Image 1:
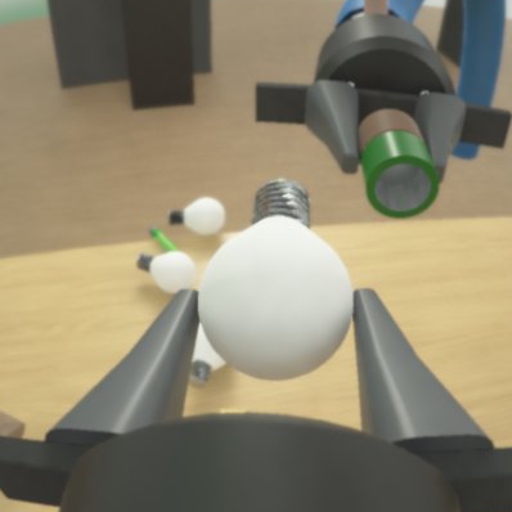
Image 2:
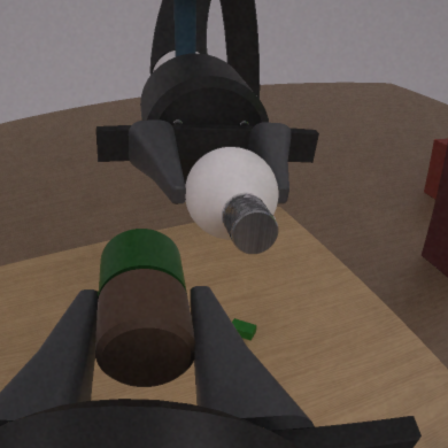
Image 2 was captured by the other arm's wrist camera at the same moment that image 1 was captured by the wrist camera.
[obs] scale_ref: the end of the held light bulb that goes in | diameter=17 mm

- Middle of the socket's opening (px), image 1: (402, 188)
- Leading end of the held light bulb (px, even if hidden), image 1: (282, 199)
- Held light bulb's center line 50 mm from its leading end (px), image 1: (273, 338)
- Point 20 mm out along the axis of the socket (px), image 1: (412, 223)
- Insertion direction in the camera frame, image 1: [0.03, -0.71, 0.70]
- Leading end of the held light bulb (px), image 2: (255, 233)
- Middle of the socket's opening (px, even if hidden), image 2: (140, 262)
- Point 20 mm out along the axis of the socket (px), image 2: (138, 228)
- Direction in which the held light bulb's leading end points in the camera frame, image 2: [0.08, 0.55, -0.83]
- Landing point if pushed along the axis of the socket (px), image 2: (264, 253)
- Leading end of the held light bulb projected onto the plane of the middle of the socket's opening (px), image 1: (284, 180)

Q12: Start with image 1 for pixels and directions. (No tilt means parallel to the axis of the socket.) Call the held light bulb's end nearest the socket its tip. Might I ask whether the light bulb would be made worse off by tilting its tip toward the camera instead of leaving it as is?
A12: Yes

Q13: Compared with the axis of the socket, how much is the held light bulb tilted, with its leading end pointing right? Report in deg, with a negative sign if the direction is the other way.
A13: 1

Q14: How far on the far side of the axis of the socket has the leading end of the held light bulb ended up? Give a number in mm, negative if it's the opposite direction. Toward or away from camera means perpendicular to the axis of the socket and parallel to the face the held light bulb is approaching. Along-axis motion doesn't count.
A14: -7.4
